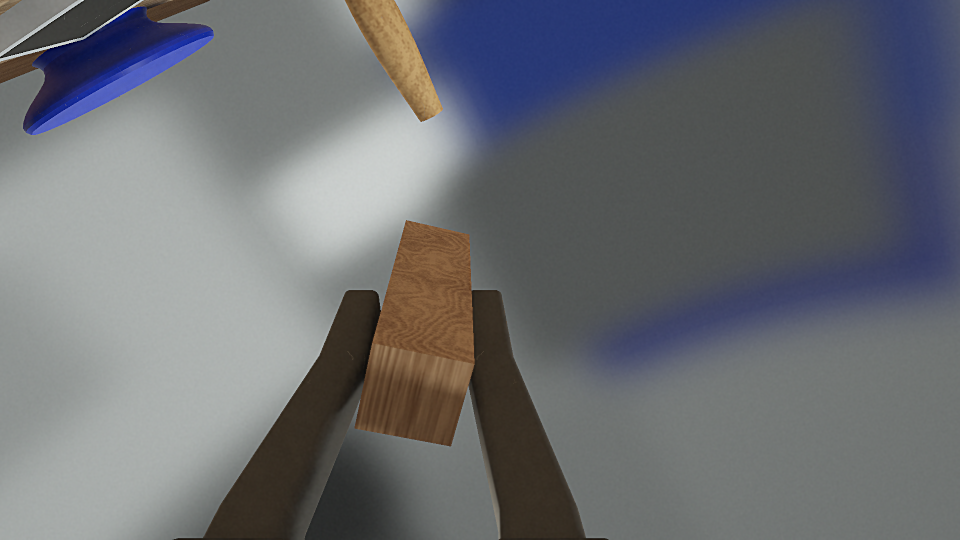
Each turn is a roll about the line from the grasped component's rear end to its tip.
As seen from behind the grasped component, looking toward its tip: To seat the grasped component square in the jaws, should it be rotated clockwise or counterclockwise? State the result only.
Counterclockwise

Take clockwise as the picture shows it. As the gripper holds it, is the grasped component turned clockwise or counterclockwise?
Clockwise

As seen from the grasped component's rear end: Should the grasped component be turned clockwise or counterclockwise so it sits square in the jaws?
Counterclockwise

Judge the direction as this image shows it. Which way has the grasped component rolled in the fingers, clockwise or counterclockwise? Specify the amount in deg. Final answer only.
14° clockwise
